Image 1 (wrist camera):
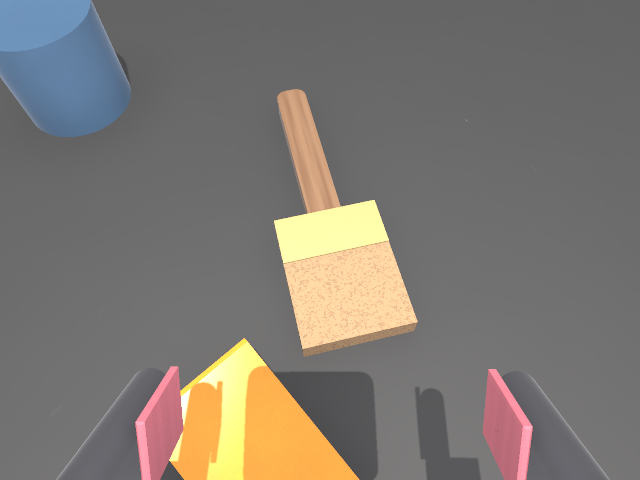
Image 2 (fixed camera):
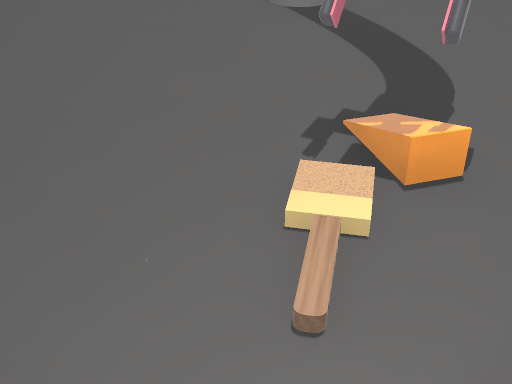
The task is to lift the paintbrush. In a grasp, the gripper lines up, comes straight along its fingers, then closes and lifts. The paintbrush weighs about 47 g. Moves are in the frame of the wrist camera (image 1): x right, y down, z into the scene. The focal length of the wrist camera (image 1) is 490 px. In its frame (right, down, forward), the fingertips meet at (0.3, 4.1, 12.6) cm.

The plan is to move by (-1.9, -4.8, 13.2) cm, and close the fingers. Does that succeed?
No

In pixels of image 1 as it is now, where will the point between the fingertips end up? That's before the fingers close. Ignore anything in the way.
(289, 227)

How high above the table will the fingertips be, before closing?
1.1 cm

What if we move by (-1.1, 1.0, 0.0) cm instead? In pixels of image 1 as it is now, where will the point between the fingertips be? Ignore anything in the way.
(290, 439)

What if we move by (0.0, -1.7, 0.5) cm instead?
(331, 328)

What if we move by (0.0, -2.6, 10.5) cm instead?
(326, 270)
